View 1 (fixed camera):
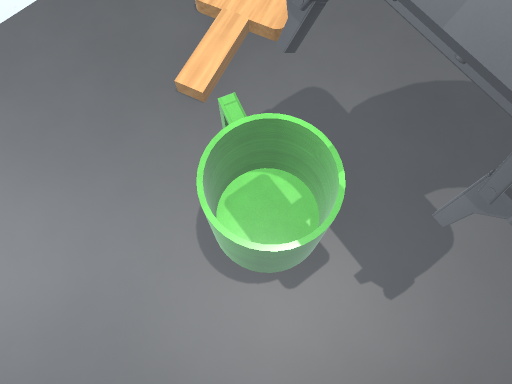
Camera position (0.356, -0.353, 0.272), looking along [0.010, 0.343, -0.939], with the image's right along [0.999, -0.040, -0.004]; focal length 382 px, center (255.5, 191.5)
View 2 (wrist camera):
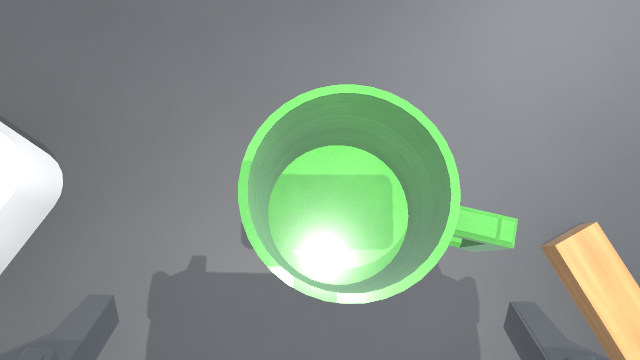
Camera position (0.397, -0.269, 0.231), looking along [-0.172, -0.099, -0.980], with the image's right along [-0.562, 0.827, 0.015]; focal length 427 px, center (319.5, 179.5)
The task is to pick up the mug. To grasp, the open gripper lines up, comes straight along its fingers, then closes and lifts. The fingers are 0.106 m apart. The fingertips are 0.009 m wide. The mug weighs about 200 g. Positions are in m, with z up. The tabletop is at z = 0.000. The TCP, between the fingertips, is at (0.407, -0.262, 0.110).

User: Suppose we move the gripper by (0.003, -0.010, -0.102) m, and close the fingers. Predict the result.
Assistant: A finger catches its edge, and pushes it aside.

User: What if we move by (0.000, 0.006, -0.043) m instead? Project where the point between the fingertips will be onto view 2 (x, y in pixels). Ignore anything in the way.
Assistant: (325, 308)

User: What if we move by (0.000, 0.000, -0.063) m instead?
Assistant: (312, 295)

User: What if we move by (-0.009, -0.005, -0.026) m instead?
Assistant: (315, 271)

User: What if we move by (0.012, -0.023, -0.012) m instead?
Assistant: (225, 296)
